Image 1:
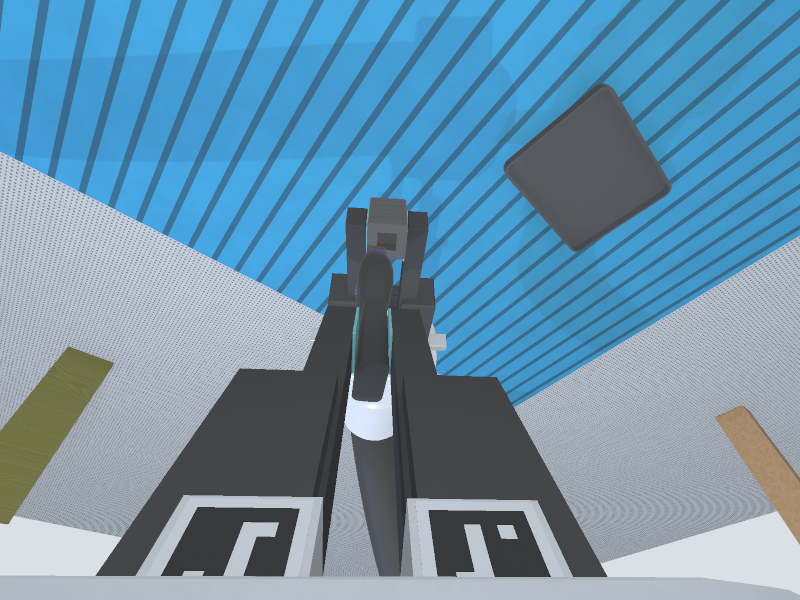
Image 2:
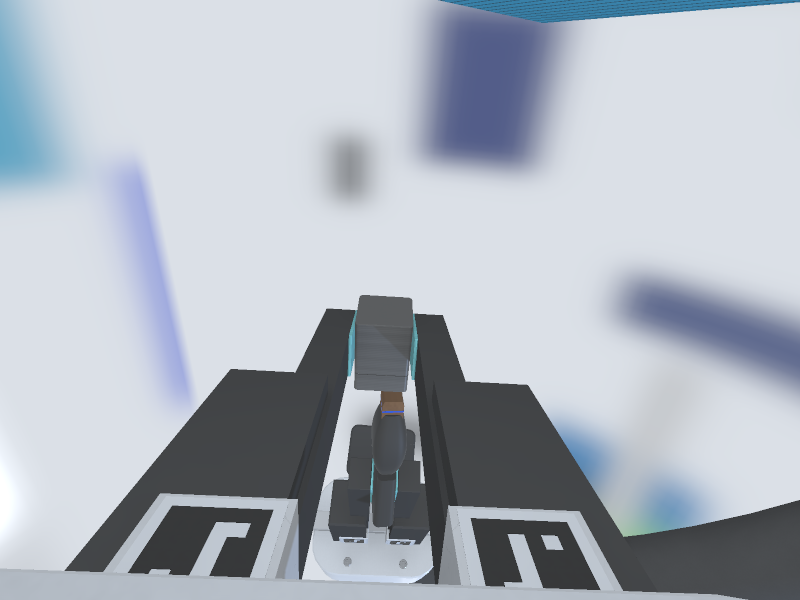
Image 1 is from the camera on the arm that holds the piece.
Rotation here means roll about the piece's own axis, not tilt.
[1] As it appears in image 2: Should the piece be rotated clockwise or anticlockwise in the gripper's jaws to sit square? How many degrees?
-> Clockwise, 6.5°
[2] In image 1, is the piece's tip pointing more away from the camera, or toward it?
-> Away
